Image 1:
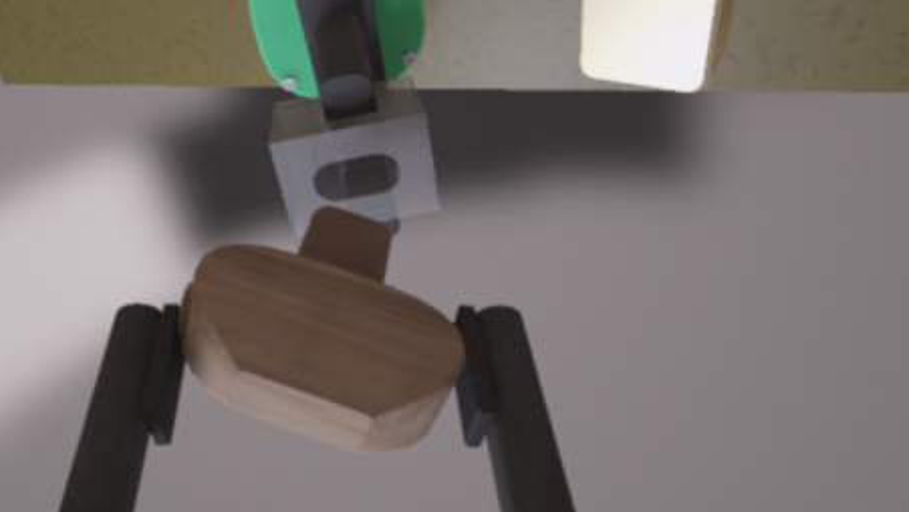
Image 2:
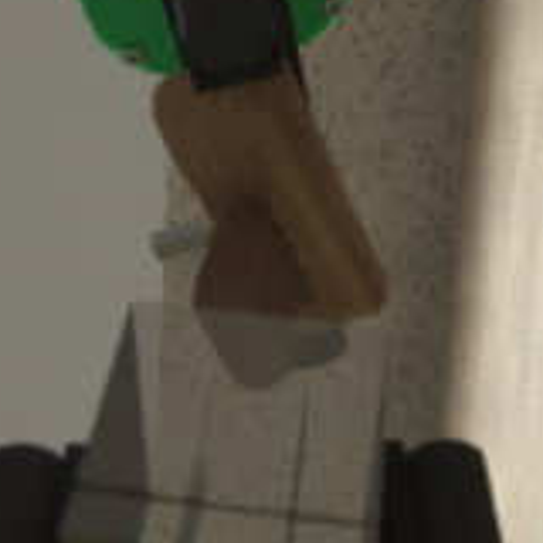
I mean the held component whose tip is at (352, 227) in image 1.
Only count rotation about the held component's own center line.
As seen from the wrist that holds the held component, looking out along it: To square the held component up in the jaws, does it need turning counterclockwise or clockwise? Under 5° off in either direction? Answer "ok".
counterclockwise
